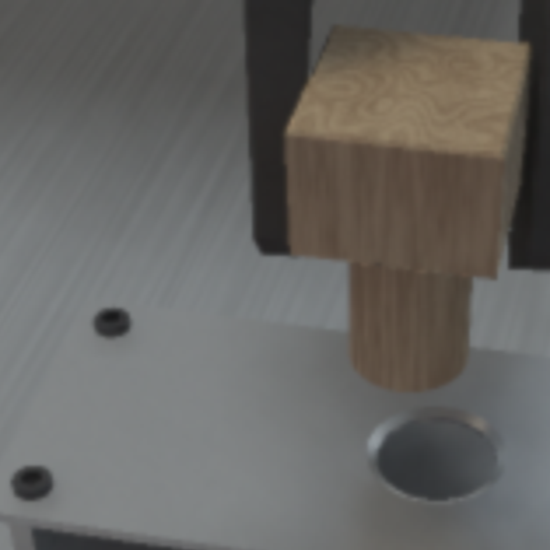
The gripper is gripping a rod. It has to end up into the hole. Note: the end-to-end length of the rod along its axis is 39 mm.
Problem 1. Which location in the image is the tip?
x=408, y=352
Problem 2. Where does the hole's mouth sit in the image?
x=436, y=453
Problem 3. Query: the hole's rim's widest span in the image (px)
121 px
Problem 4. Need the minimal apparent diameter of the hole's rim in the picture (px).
83 px
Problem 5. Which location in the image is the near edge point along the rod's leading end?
x=407, y=392
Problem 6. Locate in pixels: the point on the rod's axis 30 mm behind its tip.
x=412, y=154
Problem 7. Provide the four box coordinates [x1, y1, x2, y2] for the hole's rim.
[376, 412, 497, 496]
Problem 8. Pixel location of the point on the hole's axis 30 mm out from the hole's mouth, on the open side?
x=443, y=272
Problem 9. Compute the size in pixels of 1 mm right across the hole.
7.5
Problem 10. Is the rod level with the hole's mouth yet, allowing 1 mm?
no
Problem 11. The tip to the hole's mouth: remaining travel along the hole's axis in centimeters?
1.45 cm
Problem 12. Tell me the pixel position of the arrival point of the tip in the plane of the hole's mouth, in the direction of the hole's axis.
x=407, y=435
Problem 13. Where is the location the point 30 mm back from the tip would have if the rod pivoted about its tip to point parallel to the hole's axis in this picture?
x=412, y=154
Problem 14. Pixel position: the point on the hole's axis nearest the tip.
x=439, y=370
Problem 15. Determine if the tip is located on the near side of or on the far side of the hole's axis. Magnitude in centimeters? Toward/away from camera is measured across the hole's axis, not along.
far side, 0.34 cm
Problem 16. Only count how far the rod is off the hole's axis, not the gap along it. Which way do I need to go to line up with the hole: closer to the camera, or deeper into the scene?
Closer to the camera.
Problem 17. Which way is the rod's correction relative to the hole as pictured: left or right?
Right
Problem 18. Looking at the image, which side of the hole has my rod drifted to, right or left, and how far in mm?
Left, 4.0 mm
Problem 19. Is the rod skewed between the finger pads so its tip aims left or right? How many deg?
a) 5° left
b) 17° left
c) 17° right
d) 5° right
d
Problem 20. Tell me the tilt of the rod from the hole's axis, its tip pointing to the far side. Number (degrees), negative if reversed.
0
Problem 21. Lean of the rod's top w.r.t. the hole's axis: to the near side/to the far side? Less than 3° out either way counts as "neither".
neither
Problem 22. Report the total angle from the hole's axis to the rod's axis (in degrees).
0°
